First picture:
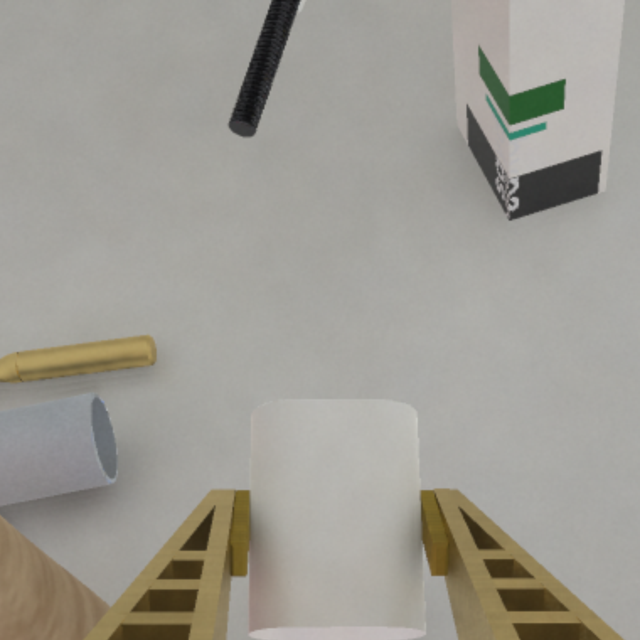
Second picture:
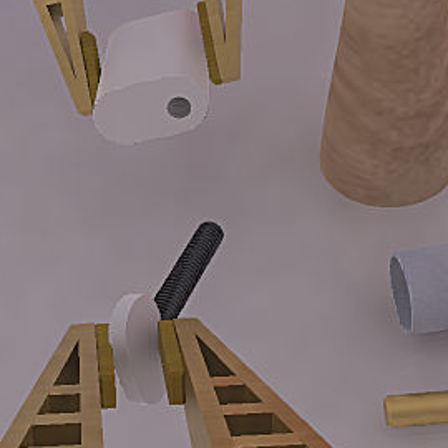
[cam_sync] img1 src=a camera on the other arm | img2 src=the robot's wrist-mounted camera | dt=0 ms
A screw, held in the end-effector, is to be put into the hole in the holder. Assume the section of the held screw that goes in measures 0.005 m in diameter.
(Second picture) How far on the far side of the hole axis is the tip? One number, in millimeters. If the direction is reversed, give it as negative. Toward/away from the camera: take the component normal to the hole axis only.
-4.0

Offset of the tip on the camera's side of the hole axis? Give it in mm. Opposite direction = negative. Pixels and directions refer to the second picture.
4.0

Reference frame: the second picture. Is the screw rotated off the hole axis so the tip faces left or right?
right

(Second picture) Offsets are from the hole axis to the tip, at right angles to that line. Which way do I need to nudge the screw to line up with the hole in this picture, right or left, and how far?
Left, 7.8 mm

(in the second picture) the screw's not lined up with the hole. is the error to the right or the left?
to the right
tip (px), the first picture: [241, 130]
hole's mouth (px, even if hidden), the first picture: [292, 416]
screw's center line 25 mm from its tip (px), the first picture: [283, 7]
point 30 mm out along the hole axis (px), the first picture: [292, 245]
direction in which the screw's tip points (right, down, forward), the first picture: [-0.28, 0.93, -0.24]
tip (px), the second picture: [211, 232]
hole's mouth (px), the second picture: [179, 107]
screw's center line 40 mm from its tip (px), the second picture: [124, 375]
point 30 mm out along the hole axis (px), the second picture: [172, 182]
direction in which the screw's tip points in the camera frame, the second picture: [0.41, -0.56, 0.72]
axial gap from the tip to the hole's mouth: 51.4 mm
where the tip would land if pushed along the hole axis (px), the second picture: [216, 93]
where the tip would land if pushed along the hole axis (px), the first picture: [236, 413]

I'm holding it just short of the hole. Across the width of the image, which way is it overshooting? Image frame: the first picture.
To the left.

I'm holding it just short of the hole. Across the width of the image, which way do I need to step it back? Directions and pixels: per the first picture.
To the right.
